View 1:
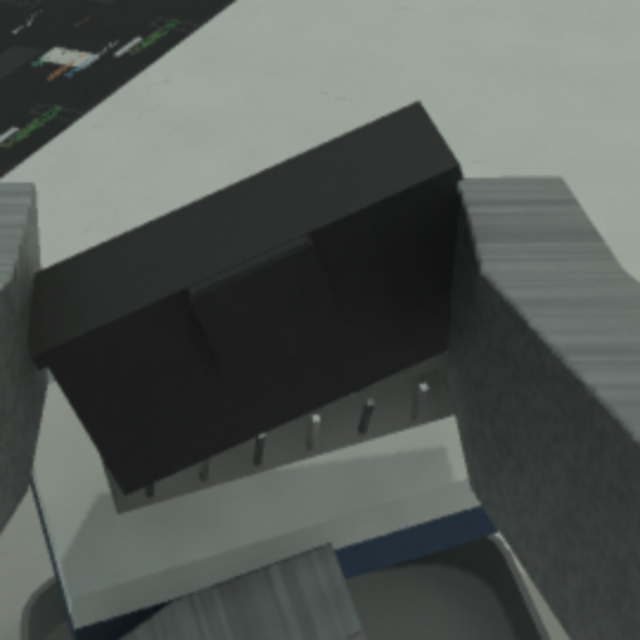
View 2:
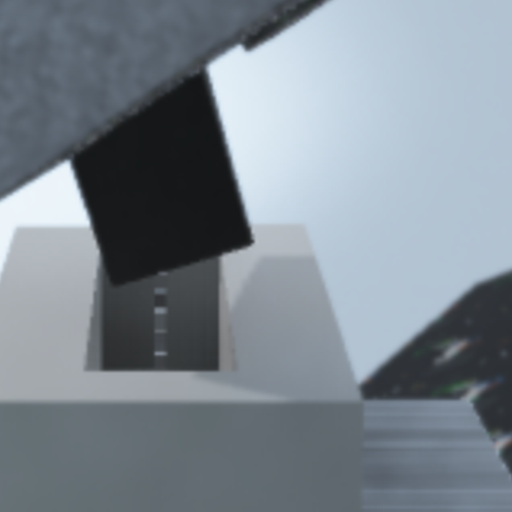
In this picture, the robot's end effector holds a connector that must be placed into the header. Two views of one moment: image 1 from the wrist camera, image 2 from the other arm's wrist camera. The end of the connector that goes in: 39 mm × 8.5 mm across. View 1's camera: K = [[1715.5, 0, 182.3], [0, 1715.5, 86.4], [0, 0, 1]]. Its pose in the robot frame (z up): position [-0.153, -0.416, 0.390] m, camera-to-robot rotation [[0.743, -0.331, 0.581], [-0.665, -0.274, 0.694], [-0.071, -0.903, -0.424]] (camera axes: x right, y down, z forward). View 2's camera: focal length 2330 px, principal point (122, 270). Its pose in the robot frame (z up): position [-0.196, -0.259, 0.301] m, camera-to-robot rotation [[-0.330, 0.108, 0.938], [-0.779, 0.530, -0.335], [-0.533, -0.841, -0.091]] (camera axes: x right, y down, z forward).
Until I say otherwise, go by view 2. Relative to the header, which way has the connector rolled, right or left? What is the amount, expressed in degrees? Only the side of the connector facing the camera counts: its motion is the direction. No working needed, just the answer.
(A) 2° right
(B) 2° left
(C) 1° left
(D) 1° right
A
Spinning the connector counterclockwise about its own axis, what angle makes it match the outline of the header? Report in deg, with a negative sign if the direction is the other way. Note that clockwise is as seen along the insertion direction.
-2
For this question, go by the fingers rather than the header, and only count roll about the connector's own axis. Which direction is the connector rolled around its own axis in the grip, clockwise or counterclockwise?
counterclockwise
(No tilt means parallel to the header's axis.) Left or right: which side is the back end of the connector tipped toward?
Left
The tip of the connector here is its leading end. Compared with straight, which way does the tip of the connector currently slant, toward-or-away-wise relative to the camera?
Away from the camera
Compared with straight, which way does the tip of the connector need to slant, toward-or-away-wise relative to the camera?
Toward the camera
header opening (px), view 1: (289, 420)
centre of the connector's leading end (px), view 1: (296, 381)
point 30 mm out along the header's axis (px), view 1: (313, 291)
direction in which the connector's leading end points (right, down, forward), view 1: [0.29, 0.68, 0.68]
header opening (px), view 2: (160, 298)
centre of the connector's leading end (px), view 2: (160, 144)
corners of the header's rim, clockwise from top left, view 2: (100, 241), (219, 241), (237, 371), (83, 371)
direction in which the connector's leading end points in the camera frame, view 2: [0.29, 0.86, 0.41]
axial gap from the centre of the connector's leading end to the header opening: 10 mm
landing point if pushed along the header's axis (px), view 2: (160, 298)
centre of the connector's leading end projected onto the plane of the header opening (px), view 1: (289, 420)
